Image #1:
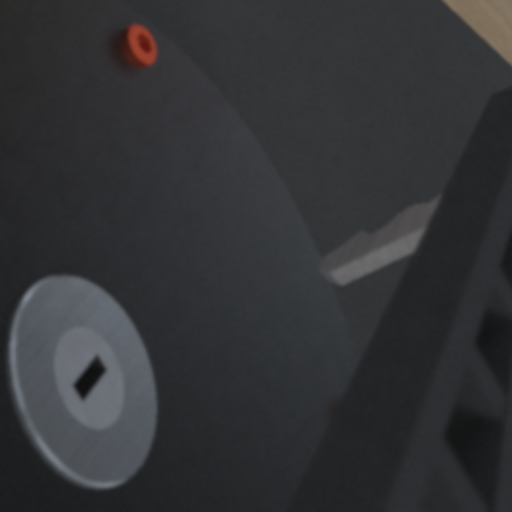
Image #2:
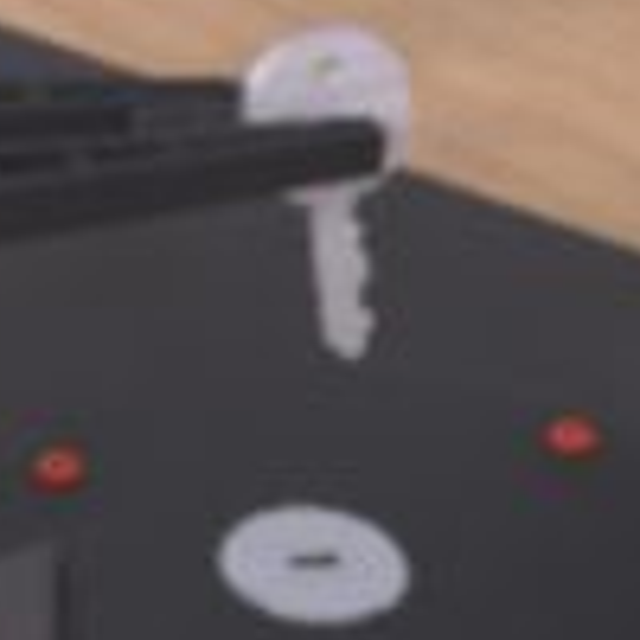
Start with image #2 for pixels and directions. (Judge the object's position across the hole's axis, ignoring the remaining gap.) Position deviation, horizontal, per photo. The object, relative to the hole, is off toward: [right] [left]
Right
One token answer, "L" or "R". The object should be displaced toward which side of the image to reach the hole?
L
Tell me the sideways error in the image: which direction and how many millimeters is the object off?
Right, 2.2 mm
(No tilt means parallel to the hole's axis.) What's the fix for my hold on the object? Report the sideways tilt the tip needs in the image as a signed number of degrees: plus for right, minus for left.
-11°
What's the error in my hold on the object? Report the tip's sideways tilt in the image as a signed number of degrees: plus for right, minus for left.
11°
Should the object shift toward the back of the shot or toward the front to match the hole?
Toward the front
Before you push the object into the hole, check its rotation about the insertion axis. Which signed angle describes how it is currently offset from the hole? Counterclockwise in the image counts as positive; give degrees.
+8°
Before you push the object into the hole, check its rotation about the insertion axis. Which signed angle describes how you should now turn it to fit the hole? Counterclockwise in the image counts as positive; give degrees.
-8°
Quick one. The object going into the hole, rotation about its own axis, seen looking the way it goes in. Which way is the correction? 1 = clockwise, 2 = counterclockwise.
1
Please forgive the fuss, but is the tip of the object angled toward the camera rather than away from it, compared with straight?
Yes
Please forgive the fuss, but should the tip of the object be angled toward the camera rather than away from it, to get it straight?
No
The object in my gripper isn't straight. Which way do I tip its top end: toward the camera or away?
Toward the camera.
